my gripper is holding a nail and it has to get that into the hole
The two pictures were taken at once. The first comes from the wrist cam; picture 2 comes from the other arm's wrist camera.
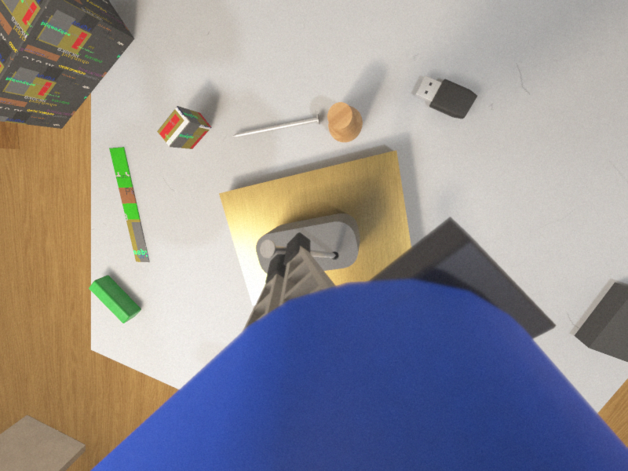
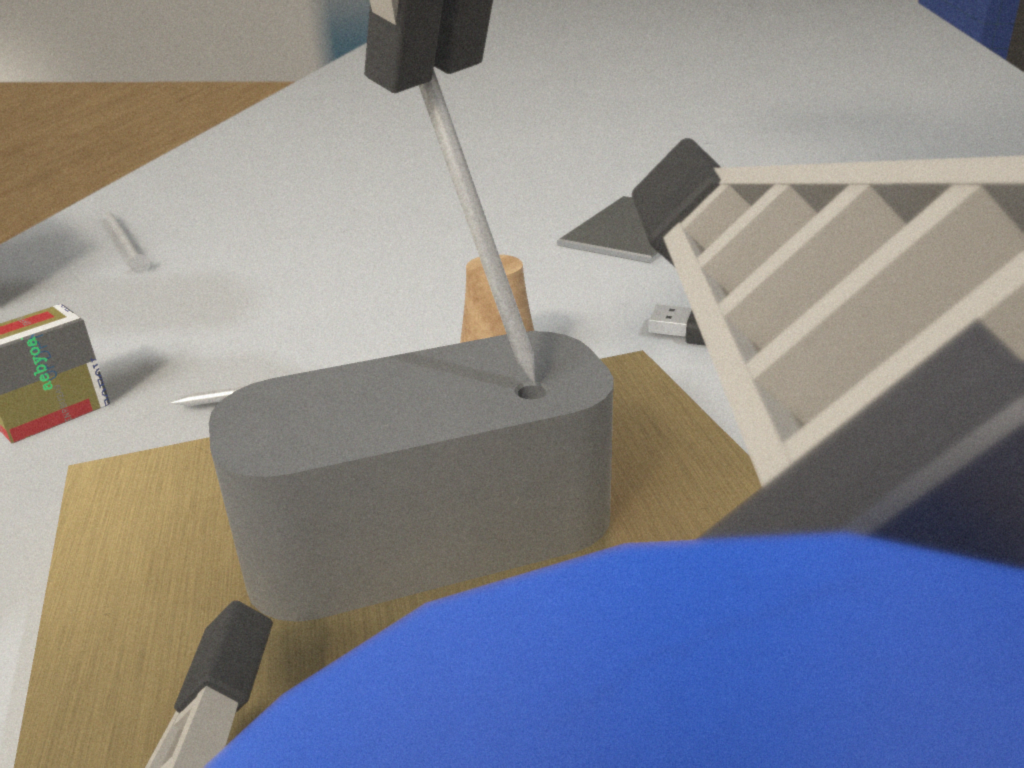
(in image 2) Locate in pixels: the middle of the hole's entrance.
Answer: [531, 390]

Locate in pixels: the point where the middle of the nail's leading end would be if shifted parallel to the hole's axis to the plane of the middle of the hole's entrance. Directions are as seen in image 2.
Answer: [534, 388]

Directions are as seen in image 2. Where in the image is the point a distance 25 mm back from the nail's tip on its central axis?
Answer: [487, 251]

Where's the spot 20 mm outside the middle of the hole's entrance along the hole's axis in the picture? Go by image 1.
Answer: [330, 266]

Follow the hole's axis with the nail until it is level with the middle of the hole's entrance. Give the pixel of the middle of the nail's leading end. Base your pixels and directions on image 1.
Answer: [335, 254]

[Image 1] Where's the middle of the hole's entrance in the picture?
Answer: [334, 255]

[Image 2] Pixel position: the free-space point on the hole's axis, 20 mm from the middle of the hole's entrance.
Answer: [528, 288]

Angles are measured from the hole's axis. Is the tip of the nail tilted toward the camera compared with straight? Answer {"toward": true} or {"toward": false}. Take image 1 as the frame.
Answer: {"toward": false}

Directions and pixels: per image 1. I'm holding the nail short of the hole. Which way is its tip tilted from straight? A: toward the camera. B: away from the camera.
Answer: B

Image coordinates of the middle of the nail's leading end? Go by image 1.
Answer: [335, 255]

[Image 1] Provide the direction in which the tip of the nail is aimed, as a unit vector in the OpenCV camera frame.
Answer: [0.45, 0.11, 0.88]

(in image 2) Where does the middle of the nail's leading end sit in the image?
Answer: [534, 383]

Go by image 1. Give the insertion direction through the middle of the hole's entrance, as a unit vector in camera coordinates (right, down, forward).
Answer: [0.21, -0.25, 0.94]

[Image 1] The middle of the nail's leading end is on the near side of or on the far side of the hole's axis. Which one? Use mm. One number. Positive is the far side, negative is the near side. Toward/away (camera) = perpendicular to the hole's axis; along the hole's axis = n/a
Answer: -0.6

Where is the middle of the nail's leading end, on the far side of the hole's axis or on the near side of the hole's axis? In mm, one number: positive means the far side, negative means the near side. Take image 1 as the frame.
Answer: -0.6

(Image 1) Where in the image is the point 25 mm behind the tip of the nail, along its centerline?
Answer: [319, 253]

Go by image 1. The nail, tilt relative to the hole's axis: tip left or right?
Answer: right

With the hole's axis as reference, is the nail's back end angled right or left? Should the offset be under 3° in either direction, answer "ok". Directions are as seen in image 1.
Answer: left

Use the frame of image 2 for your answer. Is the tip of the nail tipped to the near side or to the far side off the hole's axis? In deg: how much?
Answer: 19° to the near side

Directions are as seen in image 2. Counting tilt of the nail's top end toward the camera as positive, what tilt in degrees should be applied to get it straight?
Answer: 19°
